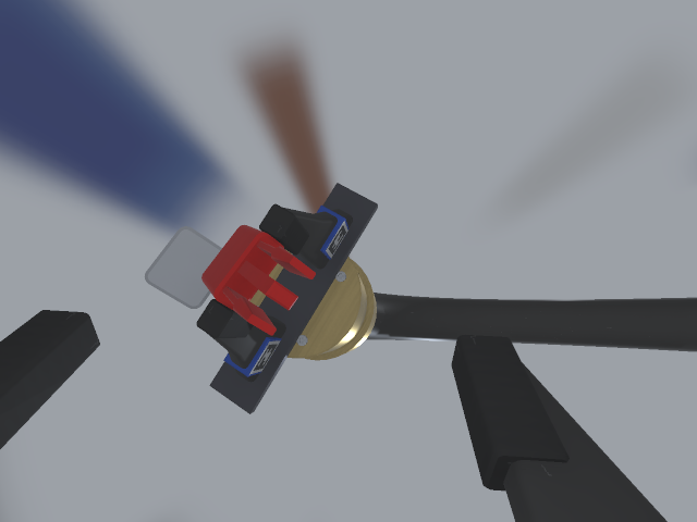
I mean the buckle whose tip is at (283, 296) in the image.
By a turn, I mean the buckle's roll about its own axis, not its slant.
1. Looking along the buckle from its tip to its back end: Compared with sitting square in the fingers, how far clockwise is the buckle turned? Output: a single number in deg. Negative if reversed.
+4

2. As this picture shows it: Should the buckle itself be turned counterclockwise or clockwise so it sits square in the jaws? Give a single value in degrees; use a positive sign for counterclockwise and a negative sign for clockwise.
+4
